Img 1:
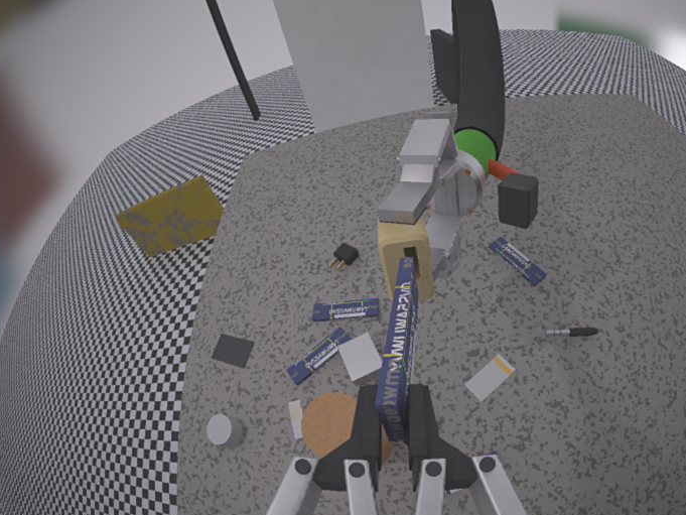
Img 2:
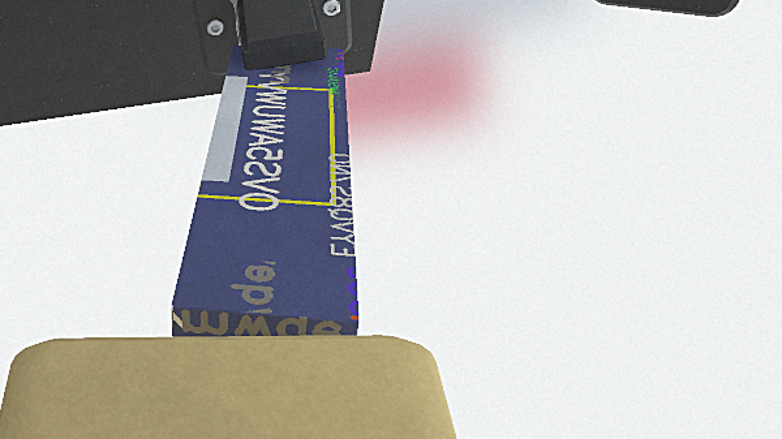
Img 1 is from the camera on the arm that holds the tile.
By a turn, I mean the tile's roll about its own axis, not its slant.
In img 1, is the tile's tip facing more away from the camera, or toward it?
away

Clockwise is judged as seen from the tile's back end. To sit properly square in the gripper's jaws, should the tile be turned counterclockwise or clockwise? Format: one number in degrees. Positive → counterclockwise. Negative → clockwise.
-9
